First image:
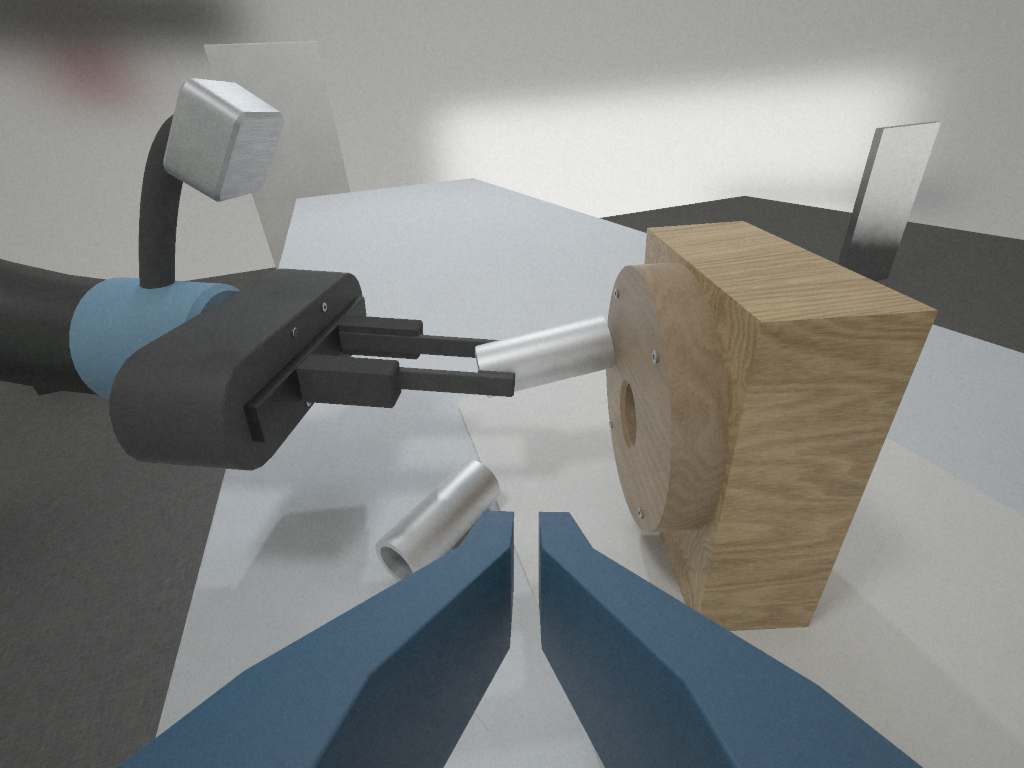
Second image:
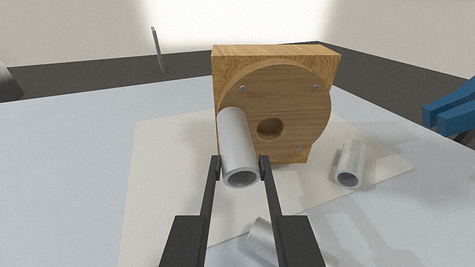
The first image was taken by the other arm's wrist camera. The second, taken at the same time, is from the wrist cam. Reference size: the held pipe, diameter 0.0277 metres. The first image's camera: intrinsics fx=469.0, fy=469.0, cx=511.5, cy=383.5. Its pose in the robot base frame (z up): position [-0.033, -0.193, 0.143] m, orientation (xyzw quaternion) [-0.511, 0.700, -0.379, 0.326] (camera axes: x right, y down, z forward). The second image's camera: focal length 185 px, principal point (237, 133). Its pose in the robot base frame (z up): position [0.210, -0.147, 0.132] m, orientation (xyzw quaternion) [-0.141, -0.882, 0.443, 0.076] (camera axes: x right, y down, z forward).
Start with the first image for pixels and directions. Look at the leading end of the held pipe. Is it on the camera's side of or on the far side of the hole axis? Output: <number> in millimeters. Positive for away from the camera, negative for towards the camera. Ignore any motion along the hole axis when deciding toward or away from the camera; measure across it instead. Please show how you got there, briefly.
The first image: tip at (606, 341), hole at (627, 414)
The second image: tip at (231, 118), hole at (270, 130)
Let g be the gap along the axis, d the offset away from the first image's camera, and s the offset downward in the first image
s ≈ -36.0 mm
In the first image it looks 7.4 mm out along the axis: 0.98 g + 0.21 d + 0.02 s = 7.4
In the second image it looks -31.2 mm across the axis (right is positive): -0.99 d + 0.14 s = -31.2
Solving: g = 2.6 mm, d = 26.4 mm
=> 26.4
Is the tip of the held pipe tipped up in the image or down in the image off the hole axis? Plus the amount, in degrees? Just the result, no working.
up, 10 degrees
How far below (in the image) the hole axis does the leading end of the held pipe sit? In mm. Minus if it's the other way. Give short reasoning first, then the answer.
Tip at (606, 341), hole at (627, 414)
Gap along the axis ≈ 2.6 mm
Pushed straight in, it lands at (611, 341)
Its miss has a component of 74.2 px up in the image
Scale that way ≈ 2.06 px/mm
Offset = 74.2 / 2.06 = 36.0 mm
=> -36.0
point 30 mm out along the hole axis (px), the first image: (562, 418)
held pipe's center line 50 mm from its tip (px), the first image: (512, 364)
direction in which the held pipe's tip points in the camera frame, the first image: [0.97, -0.24, -0.03]
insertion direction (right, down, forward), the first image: [1.00, -0.06, -0.03]
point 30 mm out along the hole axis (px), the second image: (277, 149)
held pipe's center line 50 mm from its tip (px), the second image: (238, 160)
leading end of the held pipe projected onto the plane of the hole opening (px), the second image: (231, 116)
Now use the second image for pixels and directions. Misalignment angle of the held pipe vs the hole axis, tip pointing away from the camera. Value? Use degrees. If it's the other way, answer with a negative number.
-10
